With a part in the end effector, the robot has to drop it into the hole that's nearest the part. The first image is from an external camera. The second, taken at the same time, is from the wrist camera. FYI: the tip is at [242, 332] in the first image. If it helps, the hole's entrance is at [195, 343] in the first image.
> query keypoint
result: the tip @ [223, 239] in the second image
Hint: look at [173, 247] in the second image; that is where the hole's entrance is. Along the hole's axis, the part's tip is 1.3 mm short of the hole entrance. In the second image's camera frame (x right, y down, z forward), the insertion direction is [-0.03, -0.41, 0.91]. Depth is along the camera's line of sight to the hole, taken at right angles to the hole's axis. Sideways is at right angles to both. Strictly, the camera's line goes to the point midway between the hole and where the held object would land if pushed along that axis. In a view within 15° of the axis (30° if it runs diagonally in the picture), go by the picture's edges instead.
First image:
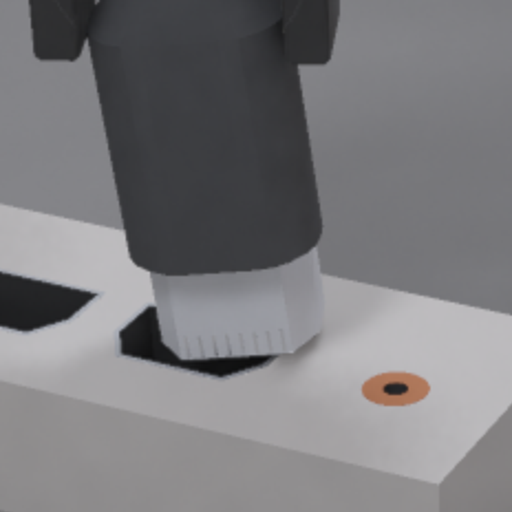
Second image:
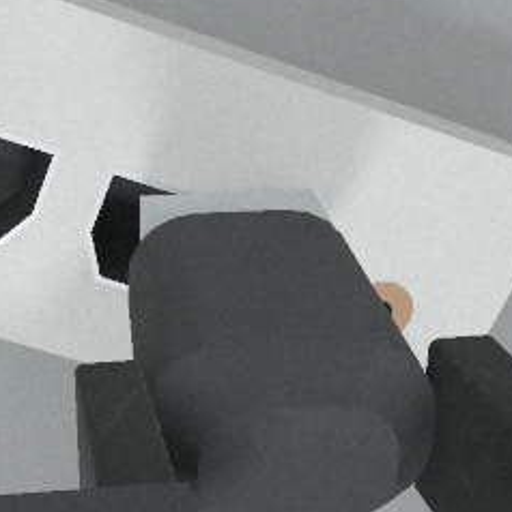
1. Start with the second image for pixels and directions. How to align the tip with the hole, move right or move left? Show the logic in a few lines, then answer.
Tip at [223, 239], hole at [173, 247]
Gap along the axis ≈ 1.3 mm
Pushed straight in, it lands at [221, 236]
Its miss has a component of 47.3 px right
Scale that way ≈ 7.29 px/mm
Offset = 47.3 / 7.29 = 6.5 mm
Answer: Left

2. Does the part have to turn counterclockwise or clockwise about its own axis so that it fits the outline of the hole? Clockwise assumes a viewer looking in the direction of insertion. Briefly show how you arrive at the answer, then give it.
Across its tip, its midline runs from [139, 242] to [308, 236]
Matched to the hole, that would run from [145, 212] to [300, 266]
So it's rolled about 22° counterclockwise
Answer: Clockwise

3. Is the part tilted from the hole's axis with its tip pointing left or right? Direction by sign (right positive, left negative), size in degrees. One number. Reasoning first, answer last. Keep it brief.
Tip at [223, 239]
50 mm back along its center line: [284, 427]
If it were straight, that would be at [335, 414]
The difference has a component of 51.1 px left
At about 10.64 px/mm, that's 51.1 / 10.64 = 4.8 mm
Its rear end leans asin(4.8 / 50) = 6° that way, so its tip points right
Answer: 6

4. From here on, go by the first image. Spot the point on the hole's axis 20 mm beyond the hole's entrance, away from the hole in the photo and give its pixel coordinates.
[187, 220]

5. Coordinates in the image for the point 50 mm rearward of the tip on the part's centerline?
[188, 18]

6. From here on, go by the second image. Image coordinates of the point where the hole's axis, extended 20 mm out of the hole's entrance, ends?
[201, 303]

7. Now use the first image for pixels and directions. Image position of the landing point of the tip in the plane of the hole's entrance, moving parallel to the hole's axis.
[243, 340]
